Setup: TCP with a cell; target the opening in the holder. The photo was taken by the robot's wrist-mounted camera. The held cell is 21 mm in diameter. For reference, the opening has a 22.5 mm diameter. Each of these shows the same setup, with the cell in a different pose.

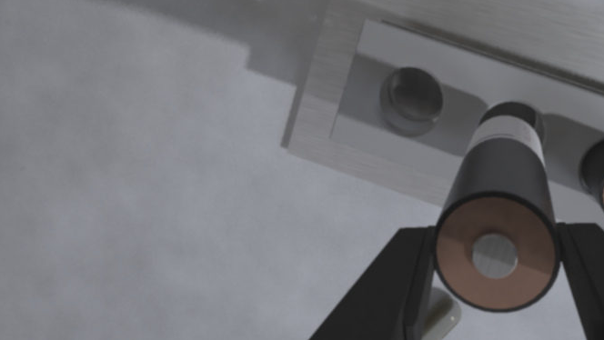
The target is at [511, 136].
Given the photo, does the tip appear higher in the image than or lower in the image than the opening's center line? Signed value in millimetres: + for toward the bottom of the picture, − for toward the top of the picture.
1.6
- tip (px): [505, 149]
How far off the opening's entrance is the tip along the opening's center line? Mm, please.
Can't tell exactly when looking along the axis: probably 9 to 26 mm. A look from the side would settle it.

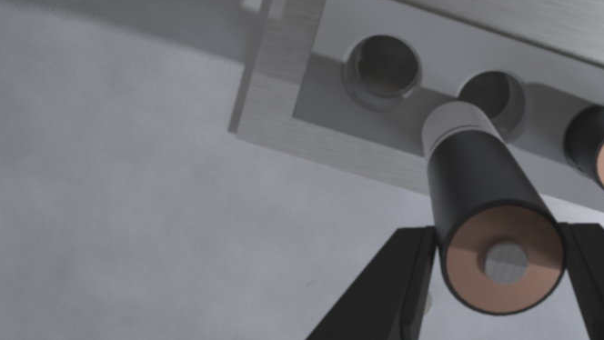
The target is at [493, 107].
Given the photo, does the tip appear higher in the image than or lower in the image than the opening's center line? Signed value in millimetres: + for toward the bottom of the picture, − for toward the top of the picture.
7.8
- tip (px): [456, 135]
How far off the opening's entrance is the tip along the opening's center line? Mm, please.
Can't tell exactly when looking along the axis: probably 0 to 15 mm. A look from the side would settle it.

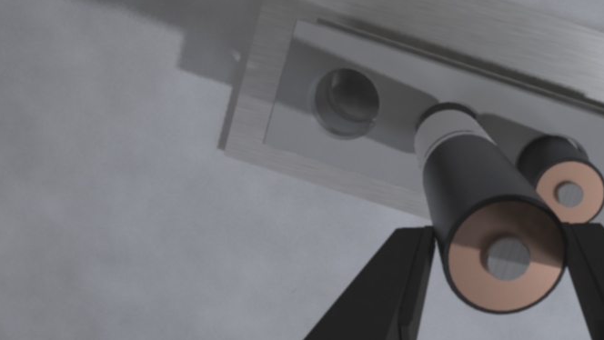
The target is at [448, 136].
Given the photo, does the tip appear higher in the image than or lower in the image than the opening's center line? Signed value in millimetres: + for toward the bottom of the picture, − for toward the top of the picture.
-0.5
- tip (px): [449, 143]
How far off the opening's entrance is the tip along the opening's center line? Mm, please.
Can't tell exactly when looking along the axis: probably 8 to 25 mm. A look from the side would settle it.

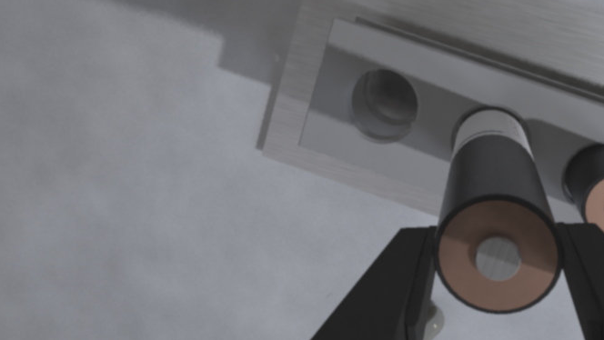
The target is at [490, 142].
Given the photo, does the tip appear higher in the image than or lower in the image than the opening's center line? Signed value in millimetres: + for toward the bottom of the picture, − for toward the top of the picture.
0.0
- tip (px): [490, 144]
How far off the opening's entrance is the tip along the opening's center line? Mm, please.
Can't tell exactly when looking along the axis: probably 0 to 15 mm. A look from the side would settle it.

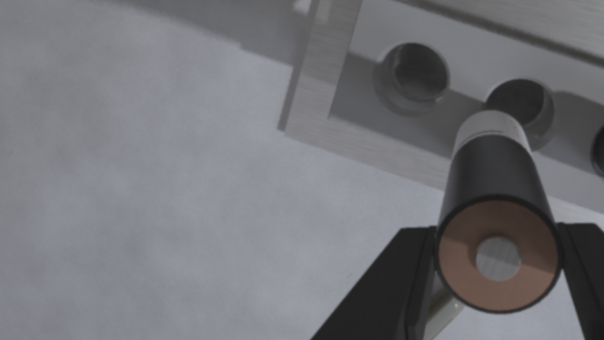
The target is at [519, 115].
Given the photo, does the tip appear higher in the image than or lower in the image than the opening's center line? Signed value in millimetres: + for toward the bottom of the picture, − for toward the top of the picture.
8.0
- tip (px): [490, 144]
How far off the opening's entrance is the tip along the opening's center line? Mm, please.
Can't tell exactly when looking along the axis: probably 2 to 18 mm. A look from the side would settle it.

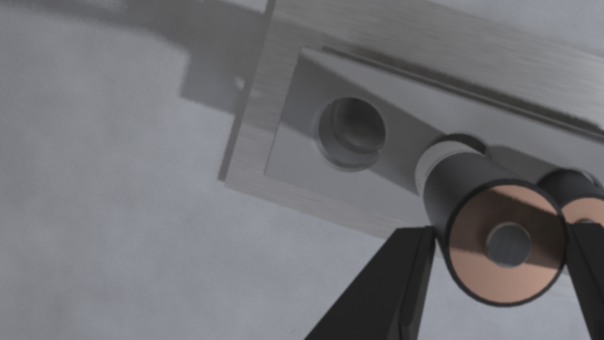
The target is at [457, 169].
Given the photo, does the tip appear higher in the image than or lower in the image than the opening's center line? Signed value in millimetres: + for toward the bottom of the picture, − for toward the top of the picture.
1.2
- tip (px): [449, 175]
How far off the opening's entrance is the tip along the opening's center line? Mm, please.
Can't tell exactly when looking along the axis: probably 0 to 16 mm. A look from the side would settle it.
